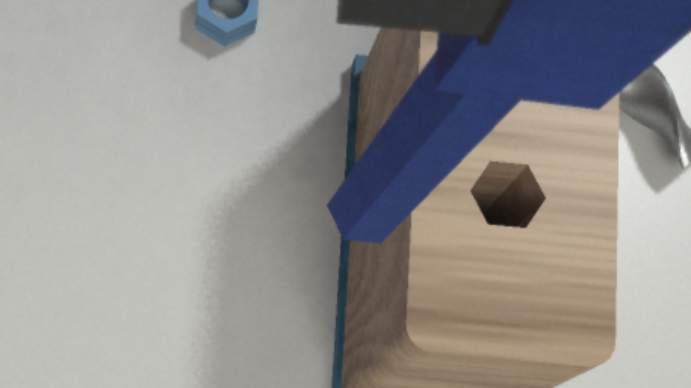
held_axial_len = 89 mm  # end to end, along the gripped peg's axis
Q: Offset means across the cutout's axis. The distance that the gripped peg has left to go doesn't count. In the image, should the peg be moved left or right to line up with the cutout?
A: Right
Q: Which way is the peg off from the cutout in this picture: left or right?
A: left
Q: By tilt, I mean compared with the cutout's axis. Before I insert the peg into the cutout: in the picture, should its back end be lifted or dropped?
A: Lifted
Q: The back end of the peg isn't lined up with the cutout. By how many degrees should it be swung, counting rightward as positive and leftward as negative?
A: -2.5°
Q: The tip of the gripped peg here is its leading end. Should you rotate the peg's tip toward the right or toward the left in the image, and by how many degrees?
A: Toward the right, 2.5°
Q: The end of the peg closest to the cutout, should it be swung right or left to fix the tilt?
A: It should be swung right.
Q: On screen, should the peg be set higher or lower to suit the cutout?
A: higher
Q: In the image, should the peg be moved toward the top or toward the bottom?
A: Top
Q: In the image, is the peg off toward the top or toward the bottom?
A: Bottom
